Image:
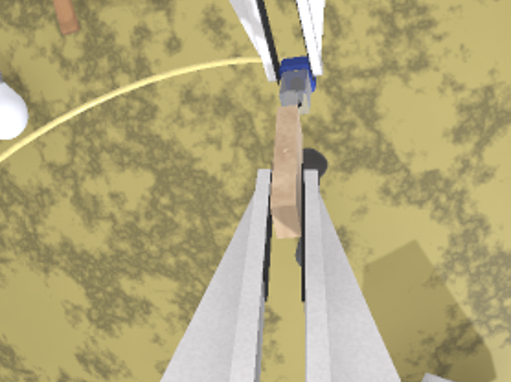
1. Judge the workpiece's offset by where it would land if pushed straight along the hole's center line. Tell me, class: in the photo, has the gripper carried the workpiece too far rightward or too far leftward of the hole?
It has carried it too far leftward.

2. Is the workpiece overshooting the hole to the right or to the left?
left

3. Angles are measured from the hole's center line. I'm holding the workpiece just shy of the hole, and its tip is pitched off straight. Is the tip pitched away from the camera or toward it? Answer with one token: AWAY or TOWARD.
AWAY

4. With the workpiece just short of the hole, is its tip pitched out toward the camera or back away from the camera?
Back away from the camera

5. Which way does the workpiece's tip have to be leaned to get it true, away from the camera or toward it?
Toward

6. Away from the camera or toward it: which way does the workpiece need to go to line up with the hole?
away

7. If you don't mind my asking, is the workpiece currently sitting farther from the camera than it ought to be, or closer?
closer

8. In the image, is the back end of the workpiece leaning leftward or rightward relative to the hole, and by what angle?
Rightward, 3°

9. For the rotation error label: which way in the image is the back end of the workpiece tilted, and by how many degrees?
Right, 3°

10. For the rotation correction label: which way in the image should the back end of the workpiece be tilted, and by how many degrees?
Left, 3°
